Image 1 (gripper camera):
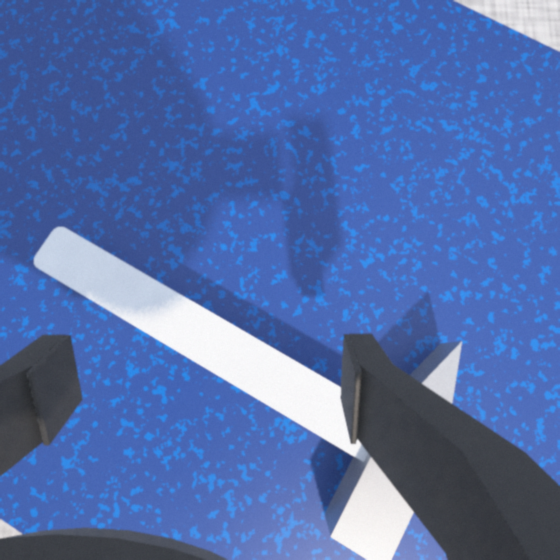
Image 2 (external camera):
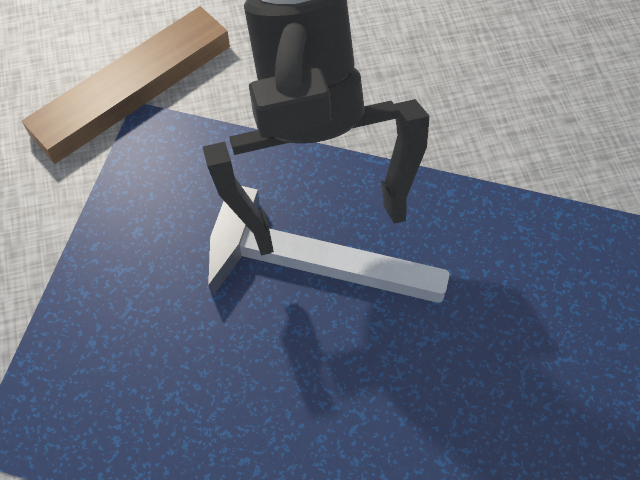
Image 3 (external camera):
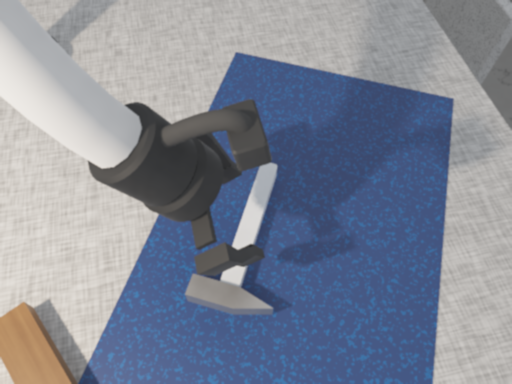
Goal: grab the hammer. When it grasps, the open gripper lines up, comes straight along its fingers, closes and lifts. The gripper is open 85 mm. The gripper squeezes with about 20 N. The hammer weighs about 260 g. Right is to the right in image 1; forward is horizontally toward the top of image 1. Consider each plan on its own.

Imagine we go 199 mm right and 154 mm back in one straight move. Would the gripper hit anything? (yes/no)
no

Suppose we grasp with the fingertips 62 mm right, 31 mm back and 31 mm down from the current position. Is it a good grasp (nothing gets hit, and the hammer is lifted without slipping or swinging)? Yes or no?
No

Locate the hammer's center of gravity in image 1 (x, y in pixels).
(372, 443)

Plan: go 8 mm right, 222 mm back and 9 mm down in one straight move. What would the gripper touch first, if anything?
Nothing
